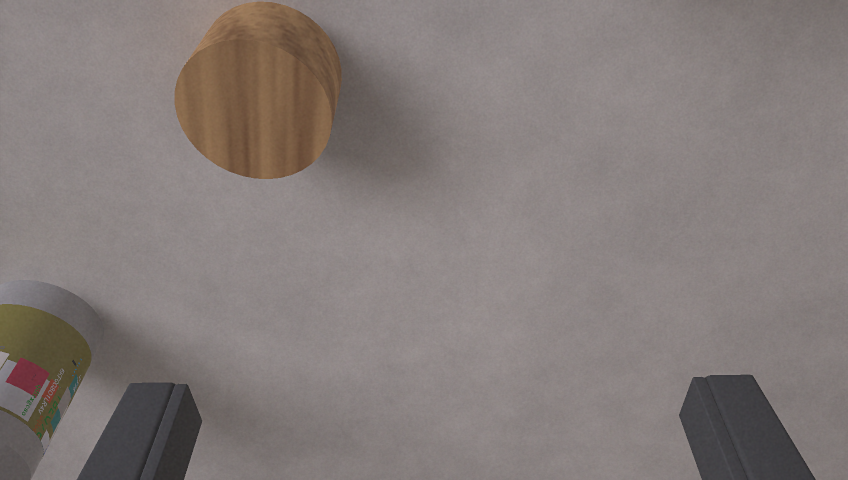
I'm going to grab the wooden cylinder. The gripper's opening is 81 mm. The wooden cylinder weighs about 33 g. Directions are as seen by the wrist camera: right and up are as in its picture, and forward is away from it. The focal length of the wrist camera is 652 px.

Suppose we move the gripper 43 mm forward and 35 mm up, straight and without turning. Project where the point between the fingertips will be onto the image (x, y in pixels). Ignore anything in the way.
(435, 201)

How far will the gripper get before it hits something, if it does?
All the way
